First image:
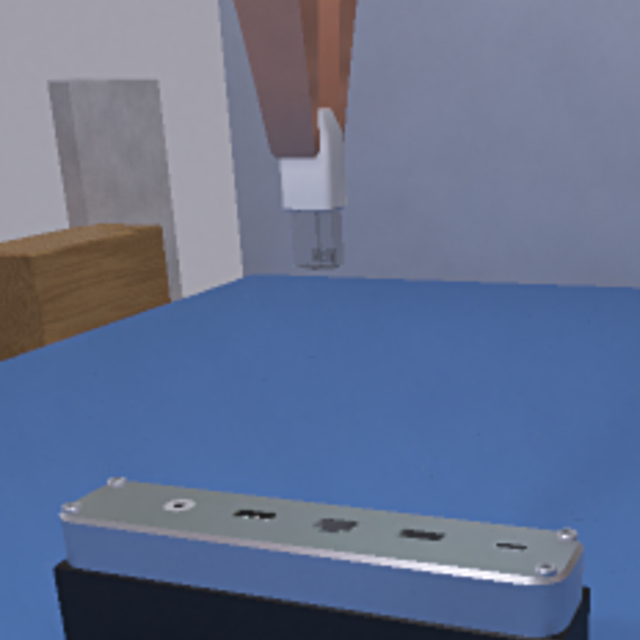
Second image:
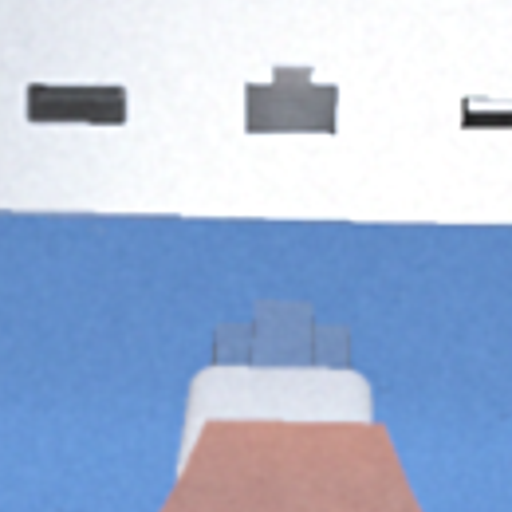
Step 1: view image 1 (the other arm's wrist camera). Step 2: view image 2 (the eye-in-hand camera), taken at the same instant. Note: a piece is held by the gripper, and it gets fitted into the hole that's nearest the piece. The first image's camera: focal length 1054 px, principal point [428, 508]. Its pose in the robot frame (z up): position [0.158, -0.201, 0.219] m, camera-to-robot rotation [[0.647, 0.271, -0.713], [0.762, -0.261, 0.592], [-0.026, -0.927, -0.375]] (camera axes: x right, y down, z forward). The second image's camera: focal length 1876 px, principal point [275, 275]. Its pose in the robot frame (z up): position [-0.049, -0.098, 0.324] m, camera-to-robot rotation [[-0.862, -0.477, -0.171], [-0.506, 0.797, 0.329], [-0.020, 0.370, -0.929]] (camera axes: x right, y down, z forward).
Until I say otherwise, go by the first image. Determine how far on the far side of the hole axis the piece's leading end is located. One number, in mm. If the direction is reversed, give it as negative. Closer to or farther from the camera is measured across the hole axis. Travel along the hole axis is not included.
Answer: 0
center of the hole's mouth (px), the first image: [336, 524]
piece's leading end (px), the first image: [319, 266]
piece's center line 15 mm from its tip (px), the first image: [315, 208]
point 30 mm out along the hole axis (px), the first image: [329, 428]
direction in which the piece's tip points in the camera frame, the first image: [0.02, 0.93, 0.37]
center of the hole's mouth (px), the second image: [291, 109]
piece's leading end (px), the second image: [282, 357]
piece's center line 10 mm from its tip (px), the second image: [280, 407]
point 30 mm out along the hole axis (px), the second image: [288, 187]
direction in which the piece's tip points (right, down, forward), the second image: [0.02, -0.37, 0.93]
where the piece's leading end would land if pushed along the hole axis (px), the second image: [292, 109]
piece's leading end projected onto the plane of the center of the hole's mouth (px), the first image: [335, 524]
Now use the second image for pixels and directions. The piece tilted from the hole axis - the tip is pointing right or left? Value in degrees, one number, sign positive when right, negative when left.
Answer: 0.0
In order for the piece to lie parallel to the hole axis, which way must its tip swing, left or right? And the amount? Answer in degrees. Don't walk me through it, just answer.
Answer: 0.0°
